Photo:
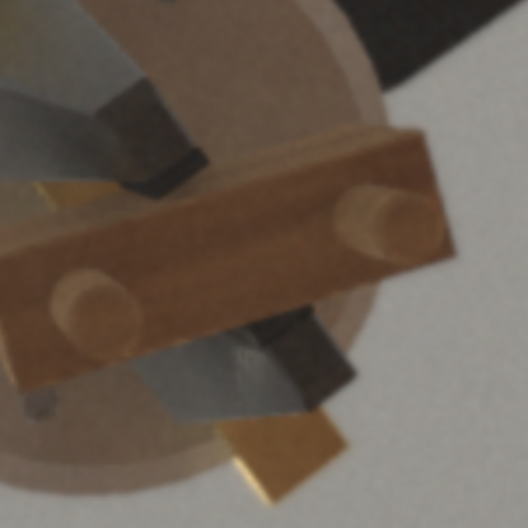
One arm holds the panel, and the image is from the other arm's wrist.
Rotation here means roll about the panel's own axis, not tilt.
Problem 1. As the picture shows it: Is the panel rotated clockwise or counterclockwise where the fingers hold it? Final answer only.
Clockwise
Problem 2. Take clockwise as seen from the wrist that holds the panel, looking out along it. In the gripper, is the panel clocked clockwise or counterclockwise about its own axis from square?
Counterclockwise
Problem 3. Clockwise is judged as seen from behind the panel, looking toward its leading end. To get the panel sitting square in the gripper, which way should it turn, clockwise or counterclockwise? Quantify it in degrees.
Clockwise, 20°
